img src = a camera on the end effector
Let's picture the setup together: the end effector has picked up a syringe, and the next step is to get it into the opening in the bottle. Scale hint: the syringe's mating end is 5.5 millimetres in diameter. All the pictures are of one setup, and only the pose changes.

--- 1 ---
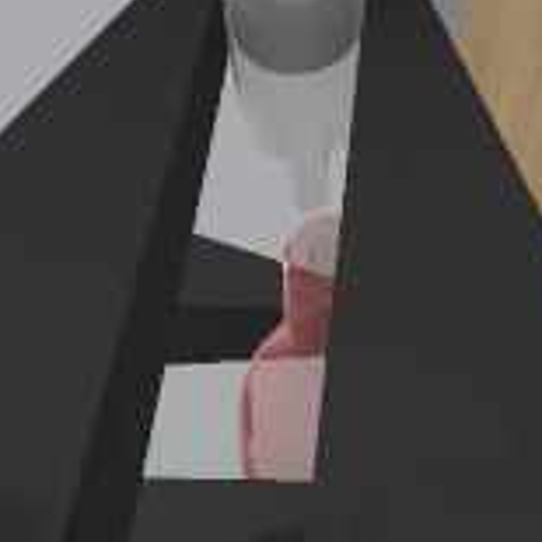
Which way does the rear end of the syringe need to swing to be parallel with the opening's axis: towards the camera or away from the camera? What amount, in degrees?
3° away

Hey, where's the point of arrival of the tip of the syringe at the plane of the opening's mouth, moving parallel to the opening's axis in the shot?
[308, 210]

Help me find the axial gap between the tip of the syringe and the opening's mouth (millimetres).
2.4

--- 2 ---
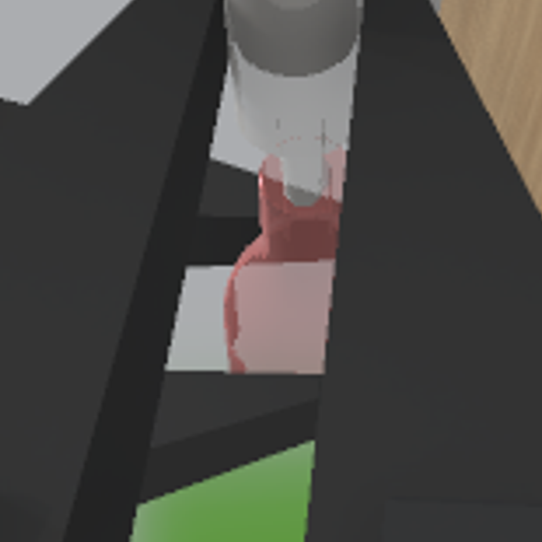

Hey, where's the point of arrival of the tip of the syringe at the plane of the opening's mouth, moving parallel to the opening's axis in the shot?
[304, 216]

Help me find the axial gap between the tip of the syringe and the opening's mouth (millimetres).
5.3

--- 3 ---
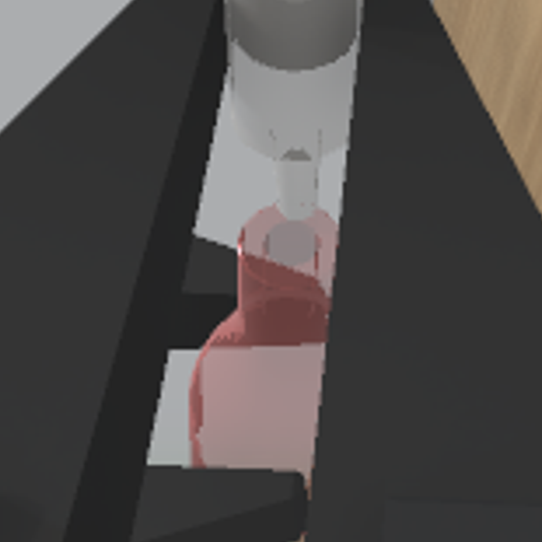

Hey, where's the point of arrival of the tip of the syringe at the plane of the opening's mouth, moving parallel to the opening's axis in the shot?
[296, 213]

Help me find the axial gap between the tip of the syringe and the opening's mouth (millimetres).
1.5

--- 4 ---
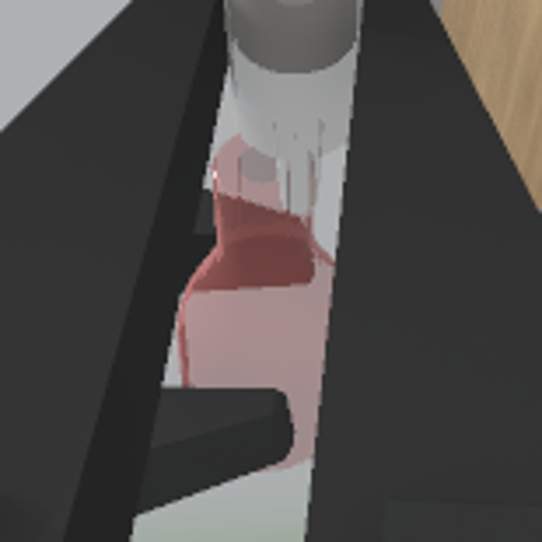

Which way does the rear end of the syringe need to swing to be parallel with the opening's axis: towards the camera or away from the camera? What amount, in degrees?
4° away

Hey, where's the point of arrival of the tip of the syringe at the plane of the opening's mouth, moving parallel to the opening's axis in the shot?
[299, 199]

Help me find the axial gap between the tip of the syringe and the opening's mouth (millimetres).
0.3

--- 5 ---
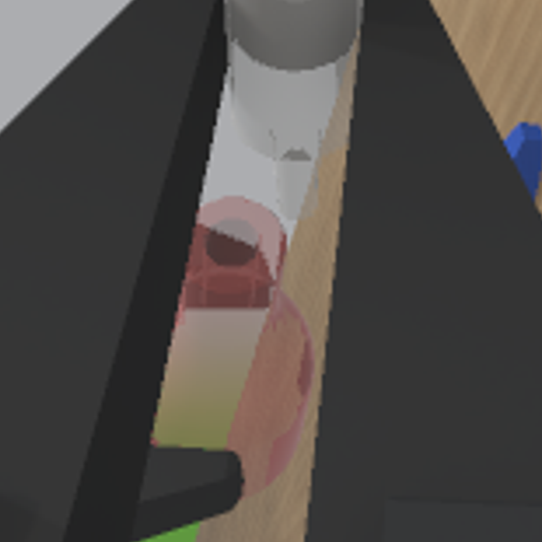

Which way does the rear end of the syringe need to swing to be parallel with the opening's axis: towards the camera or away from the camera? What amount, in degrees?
7° towards

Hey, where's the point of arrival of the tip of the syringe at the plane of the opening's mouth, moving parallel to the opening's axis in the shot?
[296, 207]

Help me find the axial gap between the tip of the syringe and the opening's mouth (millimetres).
0.5

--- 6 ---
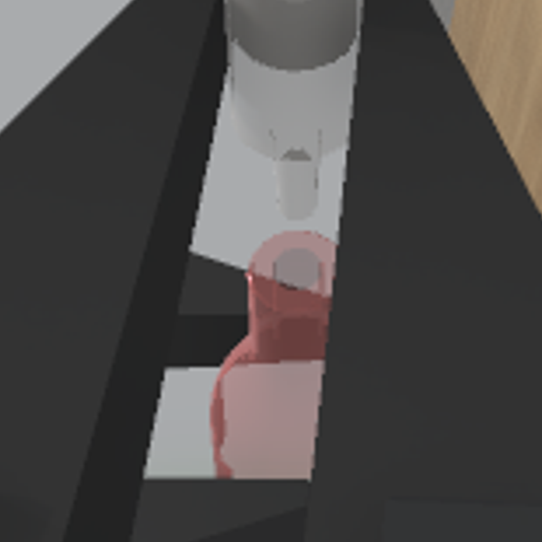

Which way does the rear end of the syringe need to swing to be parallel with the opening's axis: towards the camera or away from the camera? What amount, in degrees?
0°

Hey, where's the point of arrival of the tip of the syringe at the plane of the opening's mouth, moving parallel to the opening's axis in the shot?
[297, 268]

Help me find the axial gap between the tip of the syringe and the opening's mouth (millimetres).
12.5

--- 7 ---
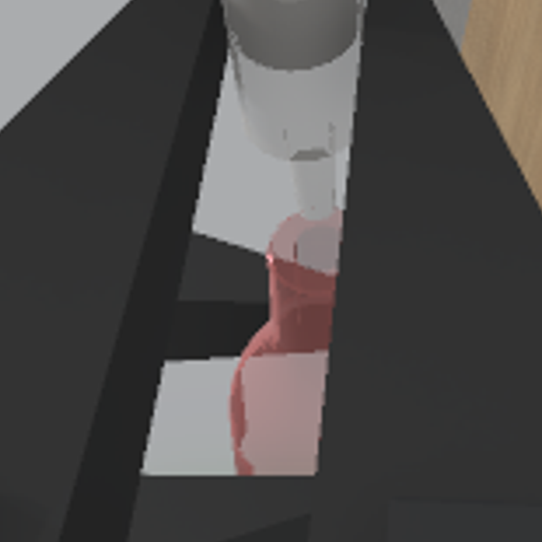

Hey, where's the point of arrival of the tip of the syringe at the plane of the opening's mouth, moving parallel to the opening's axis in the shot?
[316, 210]

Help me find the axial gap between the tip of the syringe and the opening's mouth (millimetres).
0.9

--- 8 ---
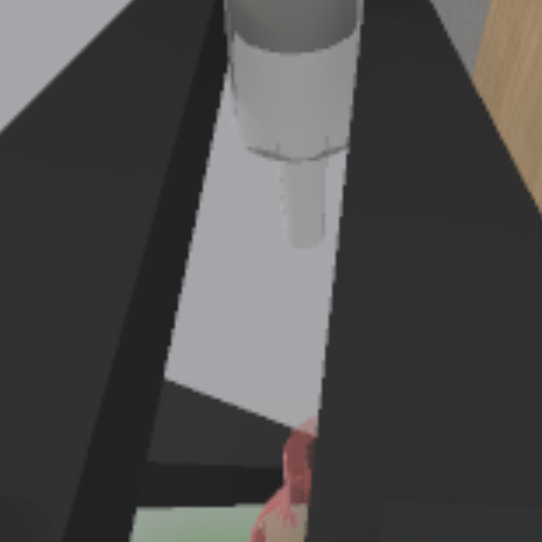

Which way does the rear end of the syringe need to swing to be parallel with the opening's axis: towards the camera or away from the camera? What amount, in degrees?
11° towards

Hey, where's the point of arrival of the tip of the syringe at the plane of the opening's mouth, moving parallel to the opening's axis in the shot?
[304, 463]

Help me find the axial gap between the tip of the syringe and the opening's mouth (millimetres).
52.9
